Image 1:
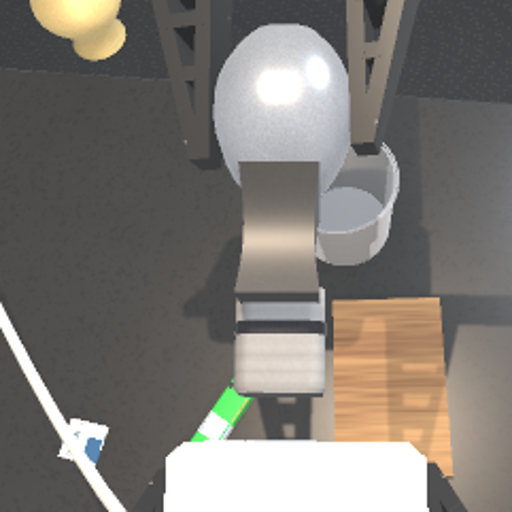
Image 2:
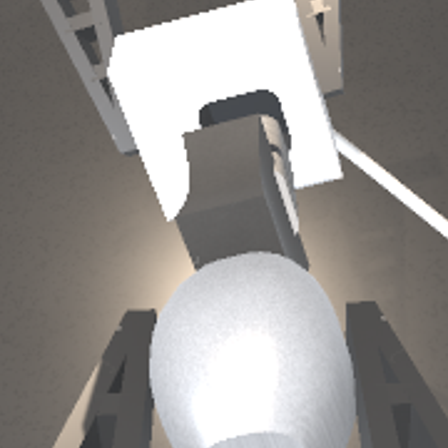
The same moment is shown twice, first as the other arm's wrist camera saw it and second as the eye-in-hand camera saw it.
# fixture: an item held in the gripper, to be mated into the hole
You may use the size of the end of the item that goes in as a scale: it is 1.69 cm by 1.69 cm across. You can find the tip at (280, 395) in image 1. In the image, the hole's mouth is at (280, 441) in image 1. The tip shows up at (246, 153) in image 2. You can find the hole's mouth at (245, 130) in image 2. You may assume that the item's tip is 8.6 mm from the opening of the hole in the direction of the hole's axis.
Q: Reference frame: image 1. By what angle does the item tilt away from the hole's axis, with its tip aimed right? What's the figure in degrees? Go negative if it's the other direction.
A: 0

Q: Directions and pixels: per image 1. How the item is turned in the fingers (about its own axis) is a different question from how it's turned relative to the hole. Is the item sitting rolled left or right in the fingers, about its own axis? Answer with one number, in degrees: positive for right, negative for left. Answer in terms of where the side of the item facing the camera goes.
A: 15

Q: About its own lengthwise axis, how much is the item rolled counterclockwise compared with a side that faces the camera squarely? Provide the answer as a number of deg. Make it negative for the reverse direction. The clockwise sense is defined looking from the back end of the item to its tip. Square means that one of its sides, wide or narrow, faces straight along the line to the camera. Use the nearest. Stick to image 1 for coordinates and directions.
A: -3
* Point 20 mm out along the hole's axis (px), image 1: (281, 334)
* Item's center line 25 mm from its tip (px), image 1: (282, 266)
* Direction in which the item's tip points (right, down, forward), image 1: [0.00, 0.96, -0.27]
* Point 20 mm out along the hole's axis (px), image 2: (247, 186)
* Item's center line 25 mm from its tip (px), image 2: (249, 231)
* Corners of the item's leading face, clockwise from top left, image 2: (197, 131), (273, 112), (293, 174), (220, 192)
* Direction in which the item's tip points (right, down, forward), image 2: [-0.03, -0.43, 0.90]
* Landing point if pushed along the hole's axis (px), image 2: (245, 130)
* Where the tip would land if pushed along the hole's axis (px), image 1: (280, 441)
